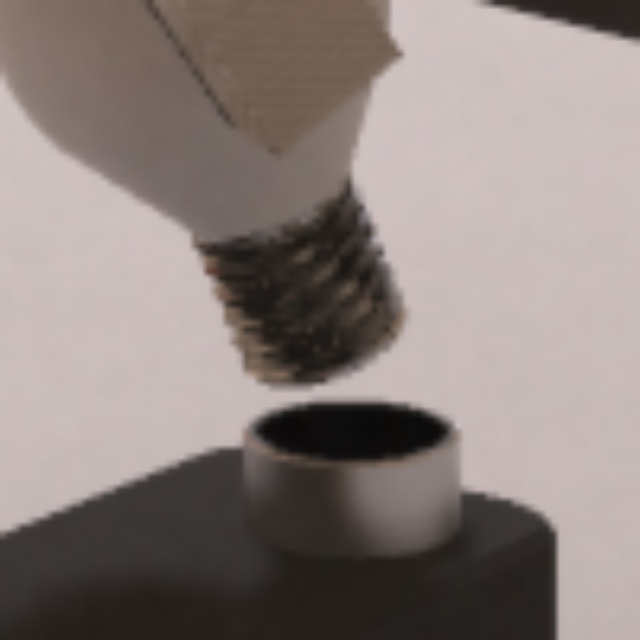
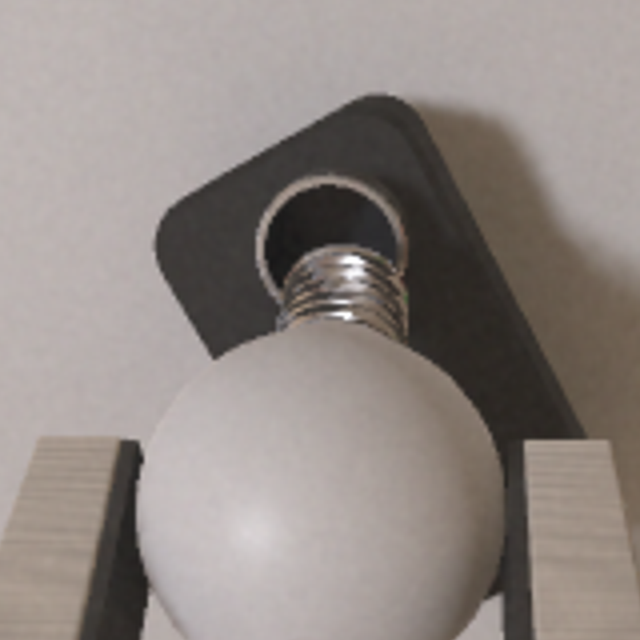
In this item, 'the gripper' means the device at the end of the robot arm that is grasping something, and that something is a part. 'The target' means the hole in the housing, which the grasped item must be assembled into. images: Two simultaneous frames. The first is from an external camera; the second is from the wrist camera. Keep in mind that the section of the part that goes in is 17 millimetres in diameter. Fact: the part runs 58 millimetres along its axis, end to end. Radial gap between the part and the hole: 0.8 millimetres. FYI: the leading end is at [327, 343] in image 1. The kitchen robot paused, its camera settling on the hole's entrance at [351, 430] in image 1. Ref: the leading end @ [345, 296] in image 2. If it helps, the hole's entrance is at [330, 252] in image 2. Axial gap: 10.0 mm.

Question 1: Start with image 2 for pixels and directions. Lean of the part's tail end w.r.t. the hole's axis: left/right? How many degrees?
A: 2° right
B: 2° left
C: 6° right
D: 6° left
A
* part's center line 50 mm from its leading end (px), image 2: [314, 588]
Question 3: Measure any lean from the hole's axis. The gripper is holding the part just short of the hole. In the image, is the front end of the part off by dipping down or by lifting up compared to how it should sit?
up
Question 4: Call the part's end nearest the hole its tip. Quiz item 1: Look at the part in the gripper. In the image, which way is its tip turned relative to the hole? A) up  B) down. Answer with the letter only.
A
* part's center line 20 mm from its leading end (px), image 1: [256, 163]
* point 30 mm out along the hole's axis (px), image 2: [299, 301]
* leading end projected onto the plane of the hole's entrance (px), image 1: [328, 444]
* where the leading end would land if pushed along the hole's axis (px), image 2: [353, 280]
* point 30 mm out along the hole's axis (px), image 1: [348, 127]
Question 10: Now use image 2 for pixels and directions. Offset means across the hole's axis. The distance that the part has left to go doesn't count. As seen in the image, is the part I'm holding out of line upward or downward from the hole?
downward
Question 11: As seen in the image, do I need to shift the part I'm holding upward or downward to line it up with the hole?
upward
